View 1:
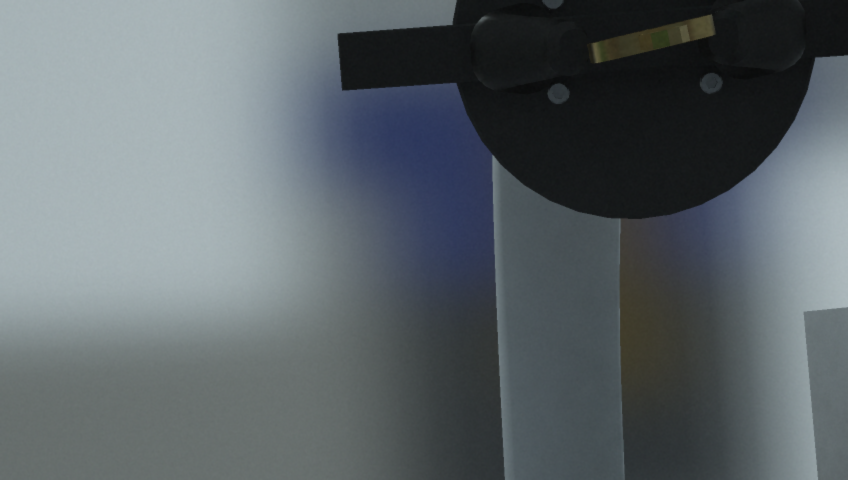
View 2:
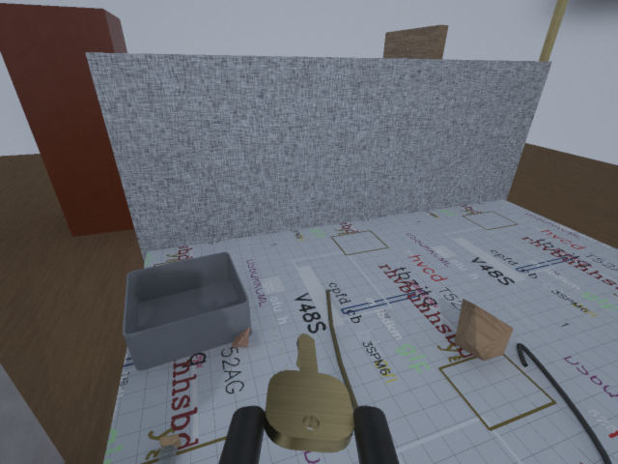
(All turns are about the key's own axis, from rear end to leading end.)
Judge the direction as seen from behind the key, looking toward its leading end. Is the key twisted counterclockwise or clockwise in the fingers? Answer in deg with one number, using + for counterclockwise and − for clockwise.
-9.5
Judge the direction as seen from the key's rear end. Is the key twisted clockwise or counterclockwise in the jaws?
clockwise
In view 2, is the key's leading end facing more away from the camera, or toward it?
away
